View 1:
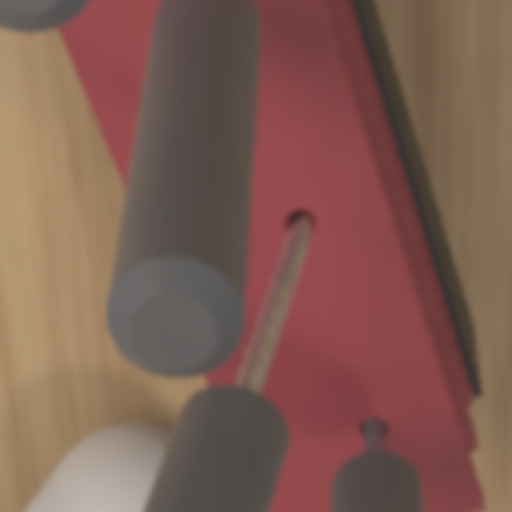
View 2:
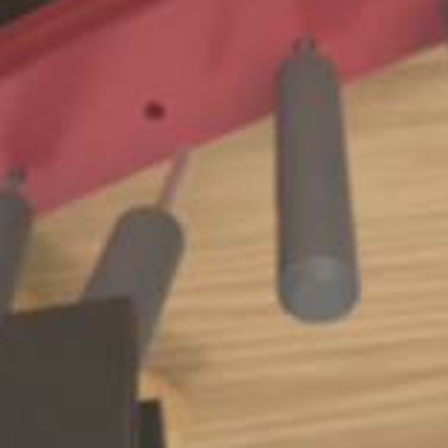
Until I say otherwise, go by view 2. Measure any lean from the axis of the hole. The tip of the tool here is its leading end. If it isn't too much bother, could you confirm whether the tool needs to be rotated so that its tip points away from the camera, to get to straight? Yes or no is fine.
No

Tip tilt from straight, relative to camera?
8° away from the camera.

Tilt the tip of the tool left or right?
Left

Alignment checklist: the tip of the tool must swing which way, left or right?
left

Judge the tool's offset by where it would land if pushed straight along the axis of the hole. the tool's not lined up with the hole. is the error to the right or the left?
to the right

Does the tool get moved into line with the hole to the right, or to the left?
left

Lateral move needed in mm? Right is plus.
-6.8 mm

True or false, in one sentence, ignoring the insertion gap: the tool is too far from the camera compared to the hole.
False, it is not too far from the camera.
